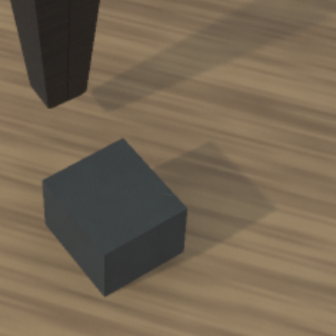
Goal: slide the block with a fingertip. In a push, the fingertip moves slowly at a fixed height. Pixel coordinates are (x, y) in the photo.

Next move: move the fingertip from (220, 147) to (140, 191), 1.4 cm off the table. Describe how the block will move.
It slides along with almost no turn.
